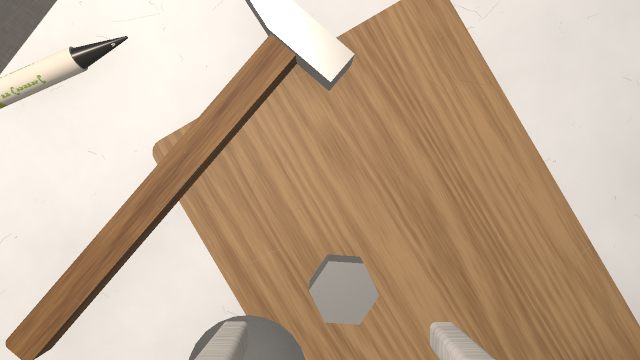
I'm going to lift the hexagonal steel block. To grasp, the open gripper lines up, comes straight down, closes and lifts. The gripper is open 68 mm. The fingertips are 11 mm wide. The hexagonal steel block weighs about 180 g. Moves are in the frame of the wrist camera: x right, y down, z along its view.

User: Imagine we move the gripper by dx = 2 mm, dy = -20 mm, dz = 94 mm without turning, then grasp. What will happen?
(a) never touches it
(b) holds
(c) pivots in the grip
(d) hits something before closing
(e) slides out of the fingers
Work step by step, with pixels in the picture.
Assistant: Open fingertips: (280, 241) and (387, 241)
Their height above the table: 8 mm
Way in: clear.
Between the pads: nothing. They close 4 mm to the side of it.
Answer: a
